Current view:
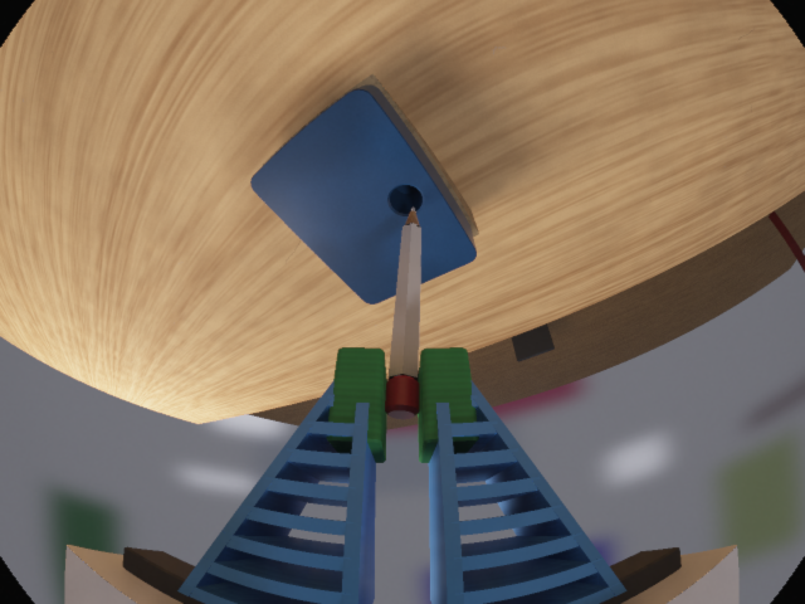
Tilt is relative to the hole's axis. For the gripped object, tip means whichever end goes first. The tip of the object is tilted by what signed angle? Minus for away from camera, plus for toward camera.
+3°
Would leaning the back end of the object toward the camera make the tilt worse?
No
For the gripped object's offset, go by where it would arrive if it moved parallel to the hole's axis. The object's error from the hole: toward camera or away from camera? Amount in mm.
Away from camera, 3 mm.
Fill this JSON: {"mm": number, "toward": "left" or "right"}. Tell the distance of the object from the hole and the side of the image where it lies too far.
{"mm": 3, "toward": "right"}
